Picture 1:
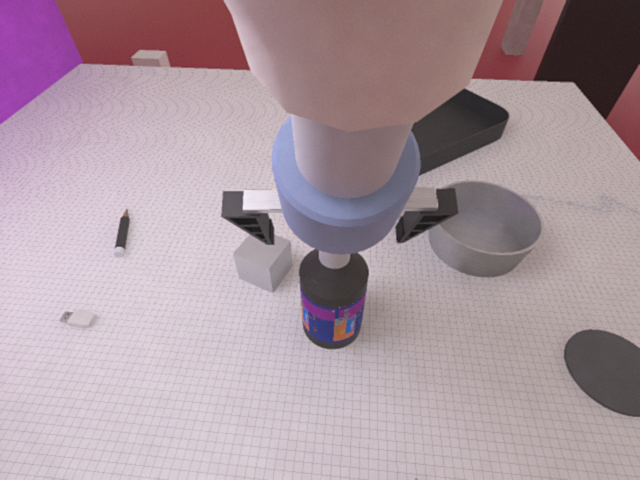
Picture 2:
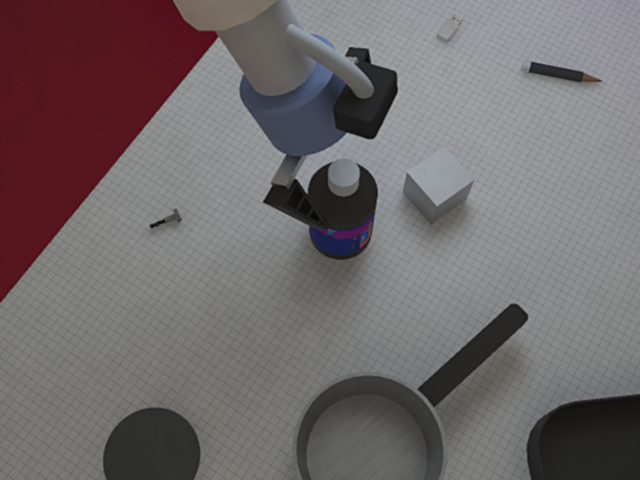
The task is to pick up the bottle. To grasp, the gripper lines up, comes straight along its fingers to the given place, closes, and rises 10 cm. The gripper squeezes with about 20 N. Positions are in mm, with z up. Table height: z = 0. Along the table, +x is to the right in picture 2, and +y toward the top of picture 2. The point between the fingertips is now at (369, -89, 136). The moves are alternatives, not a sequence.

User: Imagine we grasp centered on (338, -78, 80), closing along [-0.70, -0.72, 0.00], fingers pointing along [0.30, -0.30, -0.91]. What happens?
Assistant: It slips out as the fingers close.

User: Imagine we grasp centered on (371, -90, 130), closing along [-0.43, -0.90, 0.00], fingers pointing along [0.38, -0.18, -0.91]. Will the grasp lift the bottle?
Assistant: Yes.

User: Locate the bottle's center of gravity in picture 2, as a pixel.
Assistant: (341, 209)

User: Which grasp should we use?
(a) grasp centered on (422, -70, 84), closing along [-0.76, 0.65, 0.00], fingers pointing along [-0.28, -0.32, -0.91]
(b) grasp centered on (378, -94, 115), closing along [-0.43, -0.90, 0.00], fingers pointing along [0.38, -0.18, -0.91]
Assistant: (b)

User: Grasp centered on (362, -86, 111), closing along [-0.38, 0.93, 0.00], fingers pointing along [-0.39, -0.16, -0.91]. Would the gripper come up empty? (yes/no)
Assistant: no

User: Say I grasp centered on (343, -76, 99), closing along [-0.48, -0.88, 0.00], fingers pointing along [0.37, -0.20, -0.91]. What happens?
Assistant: It slips out as the fingers close.

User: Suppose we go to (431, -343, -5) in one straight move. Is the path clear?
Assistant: No.

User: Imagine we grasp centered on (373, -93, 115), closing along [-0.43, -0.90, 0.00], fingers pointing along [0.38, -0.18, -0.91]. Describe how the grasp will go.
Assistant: It's held firmly, and lifts cleanly.

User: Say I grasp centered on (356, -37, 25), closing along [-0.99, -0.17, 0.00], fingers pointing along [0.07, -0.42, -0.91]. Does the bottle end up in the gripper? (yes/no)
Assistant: no

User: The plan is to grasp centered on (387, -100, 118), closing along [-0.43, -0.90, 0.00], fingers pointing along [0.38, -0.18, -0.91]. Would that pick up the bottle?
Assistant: No.
